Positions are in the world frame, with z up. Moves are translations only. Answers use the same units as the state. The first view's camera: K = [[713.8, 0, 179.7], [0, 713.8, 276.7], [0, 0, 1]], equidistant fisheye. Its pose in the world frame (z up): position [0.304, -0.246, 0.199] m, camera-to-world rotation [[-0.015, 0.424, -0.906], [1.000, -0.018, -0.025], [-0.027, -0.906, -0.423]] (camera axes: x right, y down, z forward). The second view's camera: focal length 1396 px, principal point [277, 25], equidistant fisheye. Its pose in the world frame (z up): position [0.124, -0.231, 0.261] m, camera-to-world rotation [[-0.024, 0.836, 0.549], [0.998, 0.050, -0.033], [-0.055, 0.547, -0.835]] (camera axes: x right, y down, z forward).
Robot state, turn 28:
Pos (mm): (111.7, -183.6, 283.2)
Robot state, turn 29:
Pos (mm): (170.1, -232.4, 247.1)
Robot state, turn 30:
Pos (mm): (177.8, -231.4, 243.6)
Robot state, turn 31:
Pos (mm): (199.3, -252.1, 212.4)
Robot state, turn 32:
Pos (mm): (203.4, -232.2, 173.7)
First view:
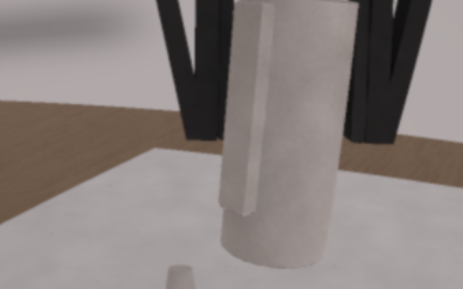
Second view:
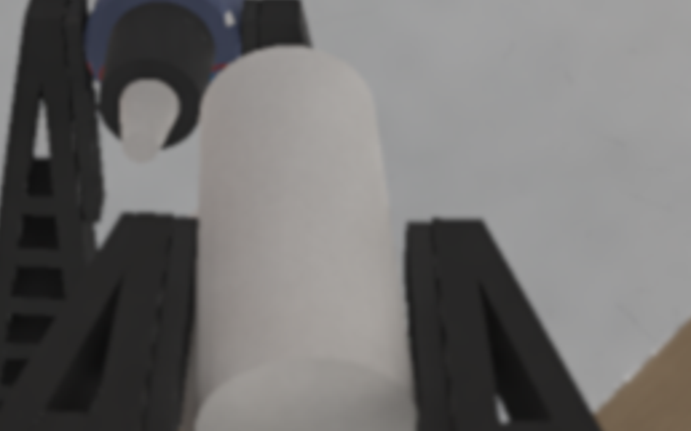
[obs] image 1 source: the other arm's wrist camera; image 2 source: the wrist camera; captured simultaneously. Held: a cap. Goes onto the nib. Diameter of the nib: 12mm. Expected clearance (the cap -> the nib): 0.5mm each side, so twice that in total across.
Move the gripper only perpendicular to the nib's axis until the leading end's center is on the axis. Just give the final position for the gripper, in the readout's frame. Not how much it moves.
(208.6, -246.3, 174.8)
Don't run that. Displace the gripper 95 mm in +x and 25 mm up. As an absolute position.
(298.4, -232.2, 198.7)
